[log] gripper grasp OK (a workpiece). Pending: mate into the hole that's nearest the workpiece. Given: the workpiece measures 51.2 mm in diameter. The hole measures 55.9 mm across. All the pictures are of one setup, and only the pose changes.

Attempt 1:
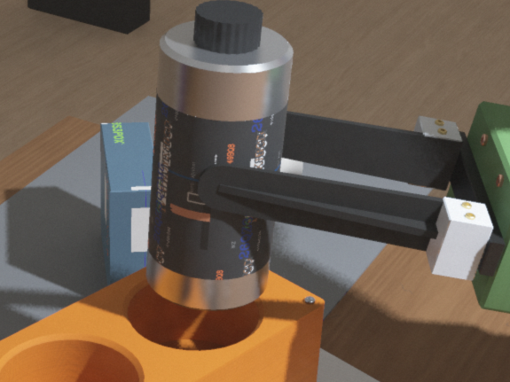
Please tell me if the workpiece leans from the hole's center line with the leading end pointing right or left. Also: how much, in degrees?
2.0 deg left
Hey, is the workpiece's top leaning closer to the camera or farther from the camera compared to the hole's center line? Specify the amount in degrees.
2.1 deg farther
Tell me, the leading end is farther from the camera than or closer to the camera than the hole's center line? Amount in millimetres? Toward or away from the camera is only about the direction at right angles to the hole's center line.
5 mm farther
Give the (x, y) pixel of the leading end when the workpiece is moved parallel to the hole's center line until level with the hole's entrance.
(205, 302)

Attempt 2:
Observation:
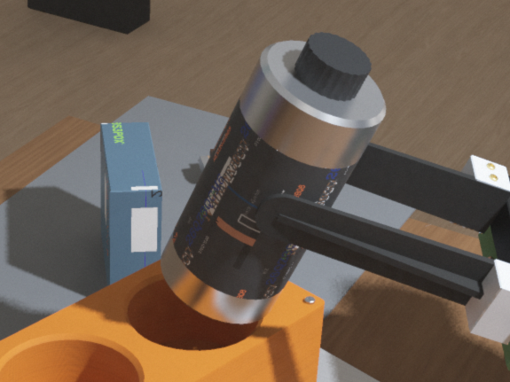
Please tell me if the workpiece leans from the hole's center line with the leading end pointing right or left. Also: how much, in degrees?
20.1 deg left
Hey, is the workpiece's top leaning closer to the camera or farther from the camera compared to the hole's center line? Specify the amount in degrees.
6.7 deg closer
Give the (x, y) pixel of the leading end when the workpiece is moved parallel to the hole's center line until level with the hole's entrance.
(214, 309)

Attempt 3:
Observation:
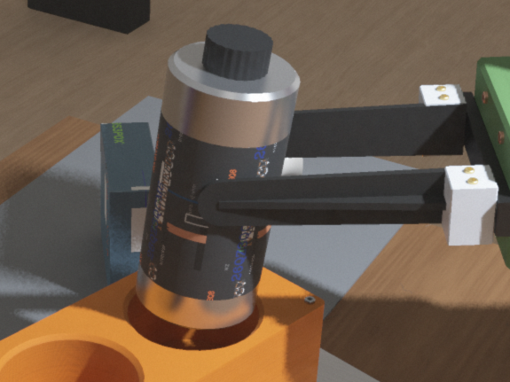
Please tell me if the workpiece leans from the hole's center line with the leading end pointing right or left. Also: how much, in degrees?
6.3 deg left
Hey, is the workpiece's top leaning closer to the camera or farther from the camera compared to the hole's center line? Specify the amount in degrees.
0.8 deg farther
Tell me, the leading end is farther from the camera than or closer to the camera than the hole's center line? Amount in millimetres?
4 mm farther
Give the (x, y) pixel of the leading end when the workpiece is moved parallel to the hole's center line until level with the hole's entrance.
(194, 303)

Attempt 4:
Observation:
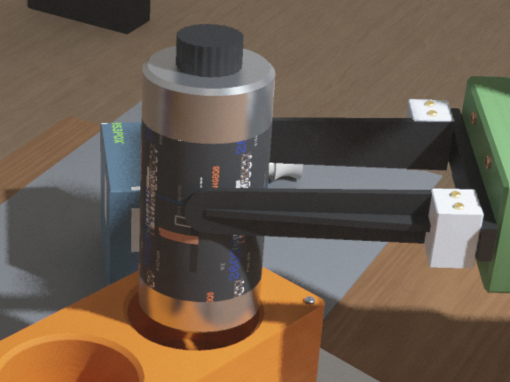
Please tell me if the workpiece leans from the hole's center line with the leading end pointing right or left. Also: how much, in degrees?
0.0 deg
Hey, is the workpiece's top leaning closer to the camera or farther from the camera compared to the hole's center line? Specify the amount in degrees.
3.2 deg farther
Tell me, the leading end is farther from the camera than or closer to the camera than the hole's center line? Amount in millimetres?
1 mm farther
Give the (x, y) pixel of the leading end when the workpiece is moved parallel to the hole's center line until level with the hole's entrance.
(198, 307)

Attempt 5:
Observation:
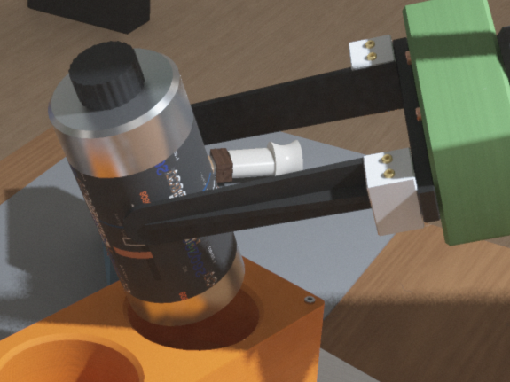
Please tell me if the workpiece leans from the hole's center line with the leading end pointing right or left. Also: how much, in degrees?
16.5 deg right
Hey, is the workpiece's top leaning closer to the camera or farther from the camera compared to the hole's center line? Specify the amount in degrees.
12.4 deg closer
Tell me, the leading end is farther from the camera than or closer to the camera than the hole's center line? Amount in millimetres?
6 mm farther
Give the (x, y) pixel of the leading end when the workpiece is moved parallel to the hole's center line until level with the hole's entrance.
(186, 299)
